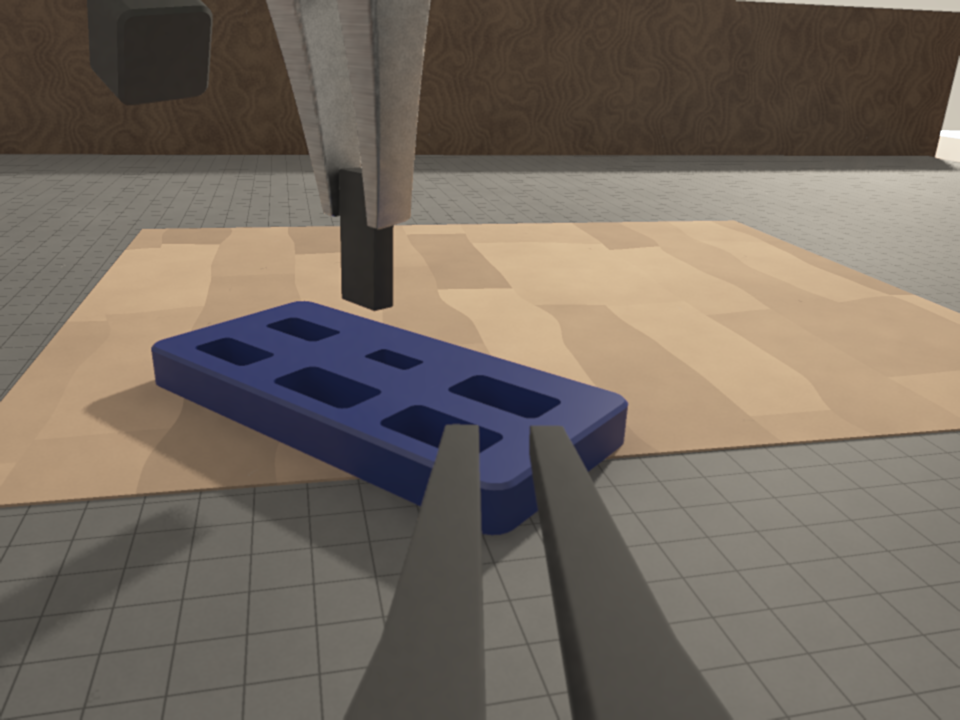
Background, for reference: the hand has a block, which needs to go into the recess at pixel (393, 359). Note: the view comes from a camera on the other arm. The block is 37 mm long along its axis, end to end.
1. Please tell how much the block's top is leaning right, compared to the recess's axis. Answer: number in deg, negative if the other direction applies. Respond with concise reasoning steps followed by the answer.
Tip at [367, 303]
20 mm back along its center line: [366, 234]
If it were straight, that would be at [365, 234]
The difference has a component of 1.1 px right
At about 3.65 px/mm, that's 1.1 / 3.65 = 0.3 mm
Its top leans asin(0.3 / 20) = 1° that way, so its tip points left
Answer: 1

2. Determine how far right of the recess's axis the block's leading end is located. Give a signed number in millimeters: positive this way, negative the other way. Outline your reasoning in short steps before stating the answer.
Tip at [367, 303], recess at [393, 359]
Gap along the axis ≈ 21.4 mm
Pushed straight in, it lands at [368, 372]
Its miss has a component of 25.4 px left
Scale that way ≈ 3.33 px/mm
Offset = 25.4 / 3.33 = 7.6 mm
Answer: -7.6

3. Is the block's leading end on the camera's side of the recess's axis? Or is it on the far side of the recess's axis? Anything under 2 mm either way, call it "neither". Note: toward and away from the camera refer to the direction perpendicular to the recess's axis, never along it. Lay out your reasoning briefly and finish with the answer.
Tip at [367, 303], recess at [393, 359]
Gap along the axis ≈ 21.4 mm
Pushed straight in, it lands at [368, 372]
Its miss has a component of 12.9 px towards the camera
Scale that way ≈ 1.24 px/mm
Offset = 12.9 / 1.24 = 10.4 mm
Answer: camera's side

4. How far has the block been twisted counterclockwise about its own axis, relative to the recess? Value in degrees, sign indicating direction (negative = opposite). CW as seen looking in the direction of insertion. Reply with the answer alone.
-7

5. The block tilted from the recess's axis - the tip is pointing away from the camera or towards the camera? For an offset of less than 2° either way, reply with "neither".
neither
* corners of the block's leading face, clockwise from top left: [342, 299], [360, 295], [392, 307], [374, 311]
